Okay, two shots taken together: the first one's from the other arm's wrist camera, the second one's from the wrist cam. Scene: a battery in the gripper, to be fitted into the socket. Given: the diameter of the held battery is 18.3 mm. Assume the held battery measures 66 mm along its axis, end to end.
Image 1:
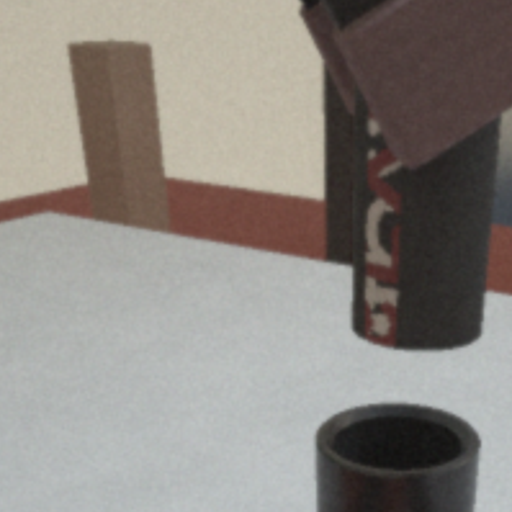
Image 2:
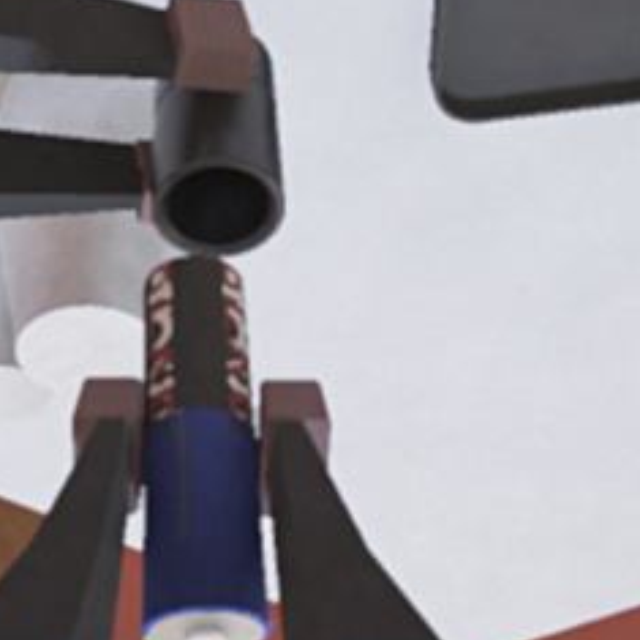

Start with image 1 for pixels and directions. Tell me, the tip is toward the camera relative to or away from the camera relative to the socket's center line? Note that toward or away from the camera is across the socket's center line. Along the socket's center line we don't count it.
Toward

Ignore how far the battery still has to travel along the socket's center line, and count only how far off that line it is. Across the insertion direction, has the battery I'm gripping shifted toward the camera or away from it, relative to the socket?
It has shifted toward the camera.
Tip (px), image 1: [416, 331]
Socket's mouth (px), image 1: [397, 435]
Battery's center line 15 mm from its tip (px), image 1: [422, 219]
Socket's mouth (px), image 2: [218, 212]
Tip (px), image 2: [193, 288]
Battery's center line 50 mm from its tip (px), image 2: [202, 538]
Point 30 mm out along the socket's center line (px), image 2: [221, 334]
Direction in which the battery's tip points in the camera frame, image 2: [-0.01, -0.82, 0.57]
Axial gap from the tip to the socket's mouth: 18.3 mm
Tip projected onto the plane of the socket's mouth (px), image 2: [193, 217]
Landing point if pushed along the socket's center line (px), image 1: [411, 448]
